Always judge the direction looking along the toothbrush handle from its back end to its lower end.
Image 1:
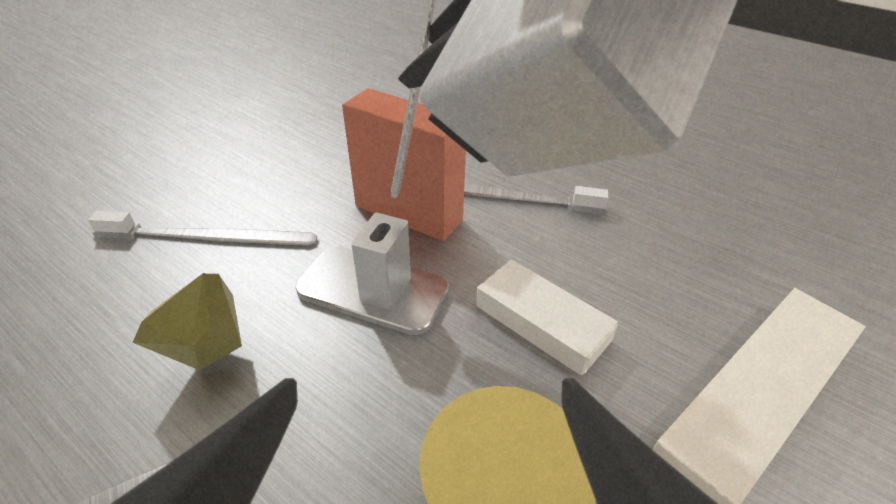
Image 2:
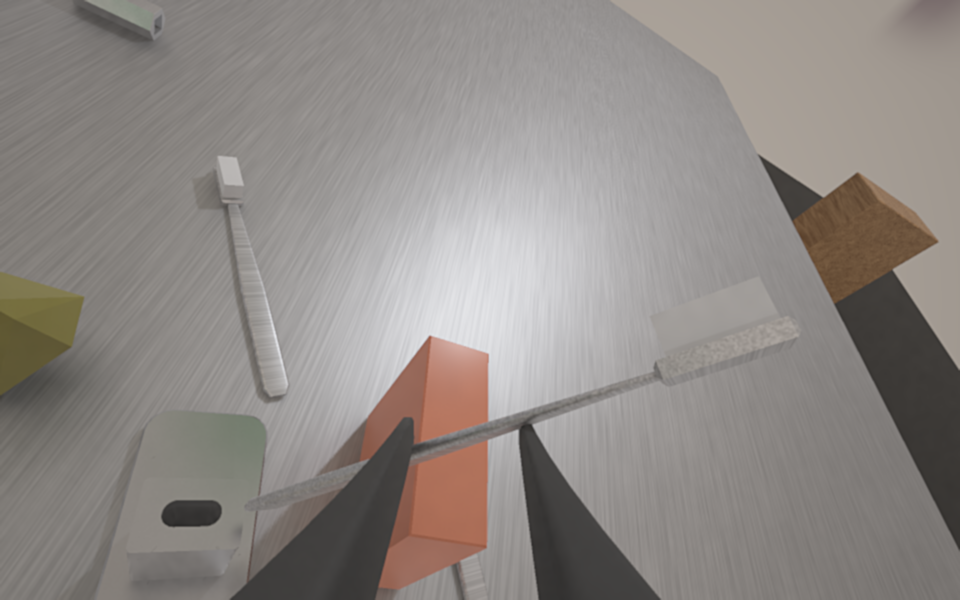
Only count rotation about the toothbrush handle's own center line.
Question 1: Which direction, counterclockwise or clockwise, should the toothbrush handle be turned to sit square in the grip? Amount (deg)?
Clockwise, 29°
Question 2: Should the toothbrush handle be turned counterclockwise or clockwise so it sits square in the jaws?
Clockwise
